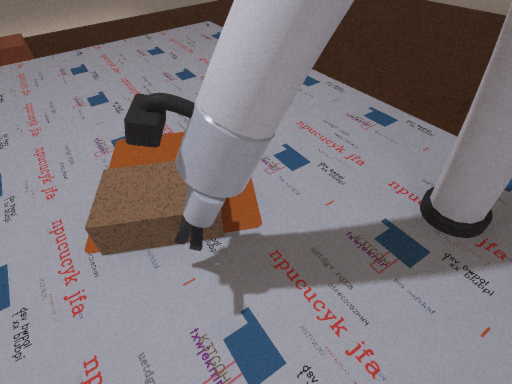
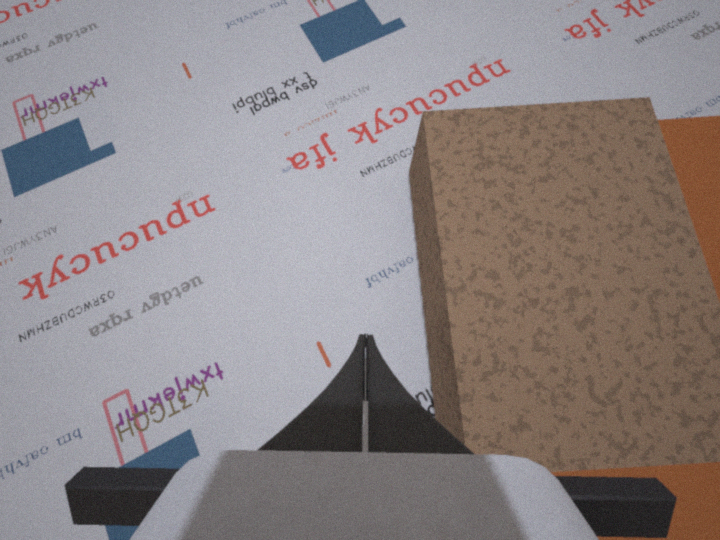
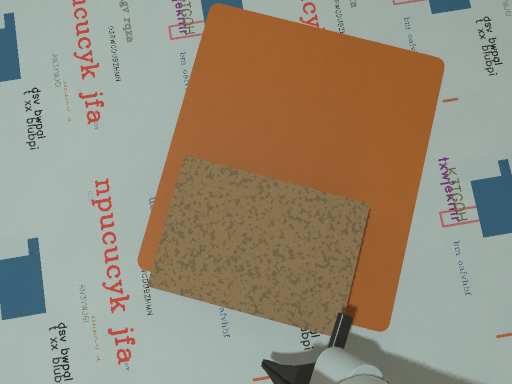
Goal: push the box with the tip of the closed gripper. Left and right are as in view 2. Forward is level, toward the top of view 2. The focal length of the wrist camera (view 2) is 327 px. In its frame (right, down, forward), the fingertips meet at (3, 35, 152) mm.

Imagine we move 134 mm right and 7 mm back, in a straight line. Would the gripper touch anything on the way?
Yes

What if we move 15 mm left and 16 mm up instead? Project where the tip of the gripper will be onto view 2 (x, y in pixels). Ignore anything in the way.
(330, 344)

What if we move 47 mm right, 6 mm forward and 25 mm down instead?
(453, 334)

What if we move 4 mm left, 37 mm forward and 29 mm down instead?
(359, 280)

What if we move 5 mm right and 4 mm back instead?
(377, 353)

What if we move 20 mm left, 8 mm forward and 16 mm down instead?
(326, 330)

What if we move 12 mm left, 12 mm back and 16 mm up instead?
(337, 374)

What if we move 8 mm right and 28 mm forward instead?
(381, 286)
